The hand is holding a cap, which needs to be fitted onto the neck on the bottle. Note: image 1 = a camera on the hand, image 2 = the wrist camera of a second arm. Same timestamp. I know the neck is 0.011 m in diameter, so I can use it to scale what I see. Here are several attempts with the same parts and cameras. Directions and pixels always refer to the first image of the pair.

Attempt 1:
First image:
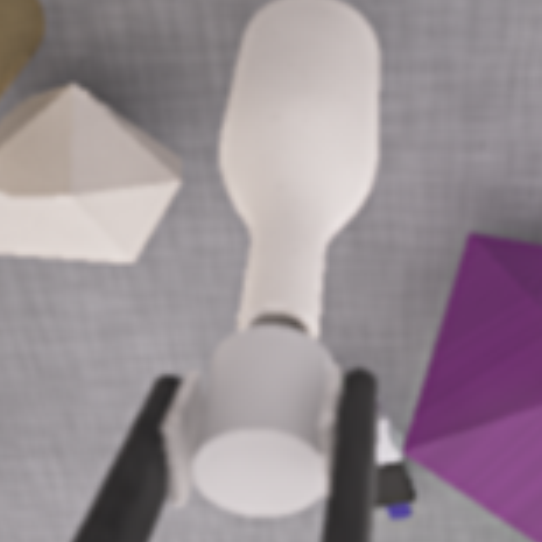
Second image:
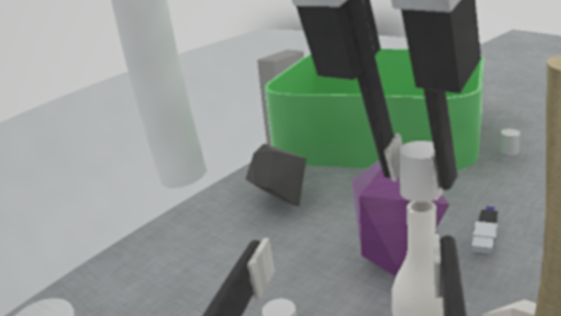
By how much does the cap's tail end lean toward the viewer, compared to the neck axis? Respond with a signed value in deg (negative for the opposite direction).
0
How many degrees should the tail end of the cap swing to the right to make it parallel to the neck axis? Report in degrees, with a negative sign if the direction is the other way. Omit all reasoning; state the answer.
0
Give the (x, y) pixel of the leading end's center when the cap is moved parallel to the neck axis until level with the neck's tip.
[277, 336]
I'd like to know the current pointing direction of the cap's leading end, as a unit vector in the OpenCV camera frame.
[-0.03, -0.65, 0.76]

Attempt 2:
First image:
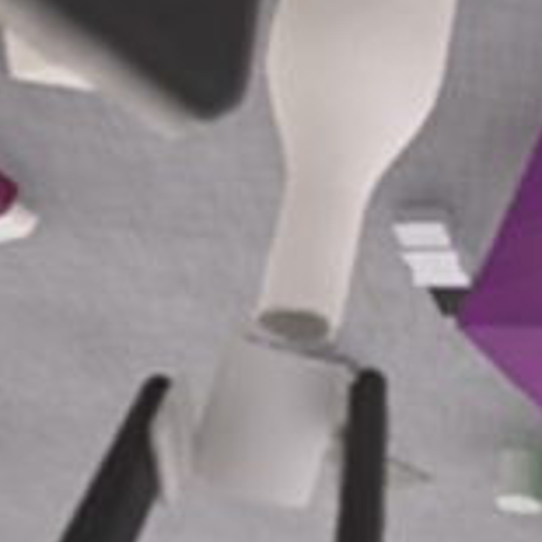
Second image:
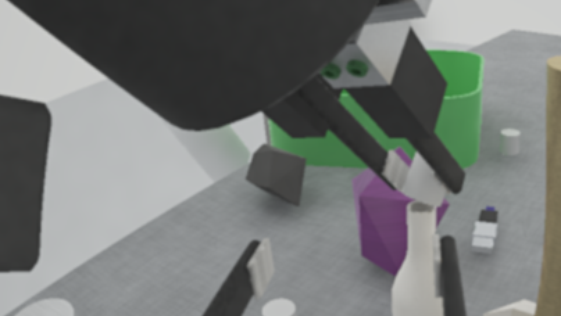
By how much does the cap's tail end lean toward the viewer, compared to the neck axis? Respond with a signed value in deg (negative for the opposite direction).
-27
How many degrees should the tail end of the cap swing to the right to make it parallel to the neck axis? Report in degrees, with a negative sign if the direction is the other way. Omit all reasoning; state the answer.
5
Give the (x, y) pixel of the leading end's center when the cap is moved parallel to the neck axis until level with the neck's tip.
[296, 324]
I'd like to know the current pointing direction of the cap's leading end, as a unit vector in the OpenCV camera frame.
[0.31, -0.95, 0.05]
